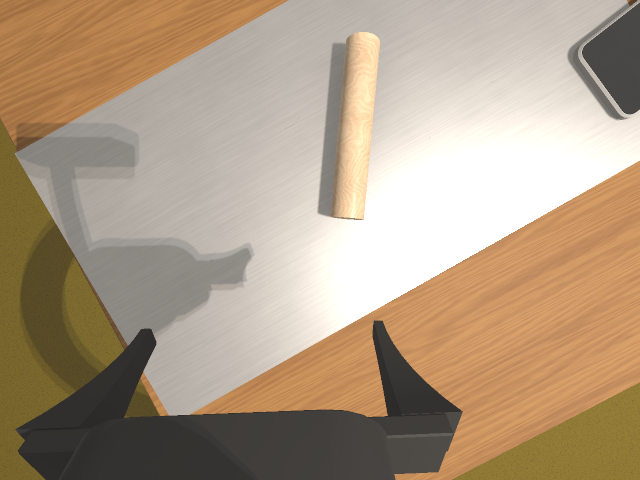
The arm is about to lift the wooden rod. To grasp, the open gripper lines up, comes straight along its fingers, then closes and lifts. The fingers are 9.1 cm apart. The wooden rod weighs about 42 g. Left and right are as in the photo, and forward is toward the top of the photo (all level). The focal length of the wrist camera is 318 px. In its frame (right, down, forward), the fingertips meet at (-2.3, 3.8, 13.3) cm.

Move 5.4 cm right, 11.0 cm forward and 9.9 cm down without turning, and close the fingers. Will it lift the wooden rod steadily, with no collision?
No.

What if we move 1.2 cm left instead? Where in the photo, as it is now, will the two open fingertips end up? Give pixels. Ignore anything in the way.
(124, 335) and (343, 327)

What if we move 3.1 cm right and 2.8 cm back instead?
(228, 402) and (444, 393)

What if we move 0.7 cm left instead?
(137, 335) and (356, 327)

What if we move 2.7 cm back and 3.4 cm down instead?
(187, 366) and (360, 359)

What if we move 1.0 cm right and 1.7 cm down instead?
(194, 322) and (388, 316)

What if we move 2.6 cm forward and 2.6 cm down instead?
(179, 266) and (363, 260)
